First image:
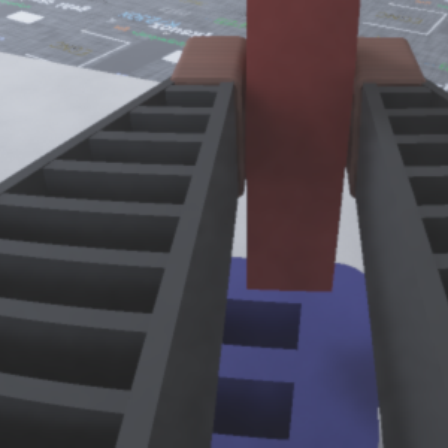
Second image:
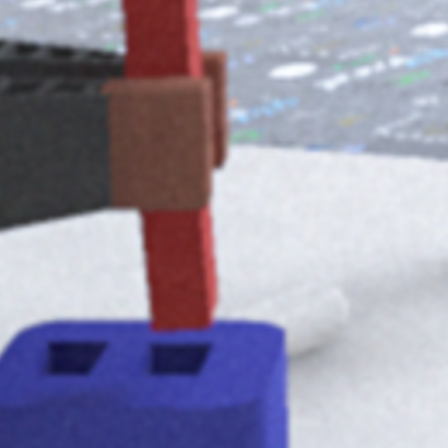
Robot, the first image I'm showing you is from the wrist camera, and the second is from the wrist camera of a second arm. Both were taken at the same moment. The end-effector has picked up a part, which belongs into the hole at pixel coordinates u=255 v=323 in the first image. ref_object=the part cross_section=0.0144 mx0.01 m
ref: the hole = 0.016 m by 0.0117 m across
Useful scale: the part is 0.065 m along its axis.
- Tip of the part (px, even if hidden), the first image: (289, 273)
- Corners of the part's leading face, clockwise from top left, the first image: (253, 255), (325, 257), (327, 291), (251, 289)
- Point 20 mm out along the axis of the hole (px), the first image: (252, 240)
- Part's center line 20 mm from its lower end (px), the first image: (294, 183)
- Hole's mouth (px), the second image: (173, 358)
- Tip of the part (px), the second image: (186, 316)
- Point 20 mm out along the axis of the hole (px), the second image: (168, 246)
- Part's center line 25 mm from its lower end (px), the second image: (172, 172)
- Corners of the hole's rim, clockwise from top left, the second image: (150, 342), (214, 342), (199, 375), (131, 375)
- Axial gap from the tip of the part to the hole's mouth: 9.6 mm
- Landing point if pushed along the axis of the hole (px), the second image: (189, 371)
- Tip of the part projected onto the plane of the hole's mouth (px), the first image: (289, 310)
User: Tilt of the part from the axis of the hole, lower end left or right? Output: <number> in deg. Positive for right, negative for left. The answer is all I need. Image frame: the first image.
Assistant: -2
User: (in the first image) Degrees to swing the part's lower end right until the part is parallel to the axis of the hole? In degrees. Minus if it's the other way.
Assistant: 2
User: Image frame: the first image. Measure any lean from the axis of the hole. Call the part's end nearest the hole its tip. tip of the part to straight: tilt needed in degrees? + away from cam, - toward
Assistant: -3°
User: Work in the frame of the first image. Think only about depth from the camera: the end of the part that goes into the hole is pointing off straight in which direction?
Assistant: Away from the camera
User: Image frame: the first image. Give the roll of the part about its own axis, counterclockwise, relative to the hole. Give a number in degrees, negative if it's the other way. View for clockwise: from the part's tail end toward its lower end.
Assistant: 4
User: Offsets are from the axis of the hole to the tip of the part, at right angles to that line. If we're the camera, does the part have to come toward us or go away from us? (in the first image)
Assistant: toward us
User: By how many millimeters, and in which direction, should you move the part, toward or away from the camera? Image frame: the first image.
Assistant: 3.1 mm toward the camera
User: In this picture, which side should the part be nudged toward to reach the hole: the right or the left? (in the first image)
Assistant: It should be nudged toward the left.
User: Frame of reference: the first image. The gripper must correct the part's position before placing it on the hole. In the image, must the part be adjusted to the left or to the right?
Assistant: To the left
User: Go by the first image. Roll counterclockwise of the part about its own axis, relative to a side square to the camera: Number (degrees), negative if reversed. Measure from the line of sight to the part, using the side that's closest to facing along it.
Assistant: 2
